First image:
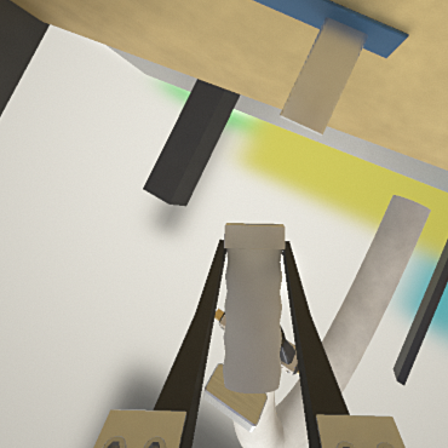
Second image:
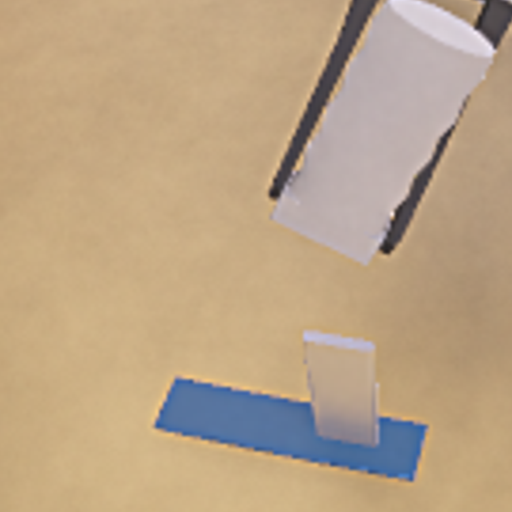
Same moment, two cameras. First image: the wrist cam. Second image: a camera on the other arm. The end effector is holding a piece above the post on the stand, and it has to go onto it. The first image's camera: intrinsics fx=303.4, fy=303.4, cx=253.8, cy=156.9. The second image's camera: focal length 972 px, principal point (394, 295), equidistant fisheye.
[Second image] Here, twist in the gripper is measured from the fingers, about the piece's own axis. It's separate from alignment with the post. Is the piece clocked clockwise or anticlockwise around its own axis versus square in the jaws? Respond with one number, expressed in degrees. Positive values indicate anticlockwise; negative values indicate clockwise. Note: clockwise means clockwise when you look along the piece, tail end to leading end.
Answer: 0

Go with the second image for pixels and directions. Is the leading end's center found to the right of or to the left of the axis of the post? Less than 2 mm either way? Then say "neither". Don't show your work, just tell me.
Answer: neither

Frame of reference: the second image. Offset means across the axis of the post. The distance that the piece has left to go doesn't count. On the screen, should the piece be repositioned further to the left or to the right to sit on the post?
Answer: It should be repositioned further to the right.

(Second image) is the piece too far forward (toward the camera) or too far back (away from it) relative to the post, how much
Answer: too far forward, 4.7 mm

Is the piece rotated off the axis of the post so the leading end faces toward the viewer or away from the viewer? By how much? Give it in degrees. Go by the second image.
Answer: 8° away

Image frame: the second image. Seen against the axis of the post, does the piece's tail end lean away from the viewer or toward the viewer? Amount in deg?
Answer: 8° toward

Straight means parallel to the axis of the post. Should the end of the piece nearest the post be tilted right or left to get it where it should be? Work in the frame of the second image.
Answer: right

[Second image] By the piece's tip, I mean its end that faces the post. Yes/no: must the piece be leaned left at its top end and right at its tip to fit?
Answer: yes
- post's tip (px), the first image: (300, 125)
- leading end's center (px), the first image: (254, 224)
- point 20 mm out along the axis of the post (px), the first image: (282, 163)
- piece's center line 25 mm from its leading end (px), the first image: (253, 278)
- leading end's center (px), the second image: (323, 230)
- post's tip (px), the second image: (338, 341)
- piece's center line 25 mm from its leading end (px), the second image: (358, 168)
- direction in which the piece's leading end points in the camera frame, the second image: [-0.39, 0.55, 0.74]
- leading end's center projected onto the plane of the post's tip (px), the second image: (335, 353)
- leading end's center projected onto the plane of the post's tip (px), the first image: (299, 127)

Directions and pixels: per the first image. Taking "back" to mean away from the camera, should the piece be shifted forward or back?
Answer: forward

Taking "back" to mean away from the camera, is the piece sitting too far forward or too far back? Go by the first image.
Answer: too far back
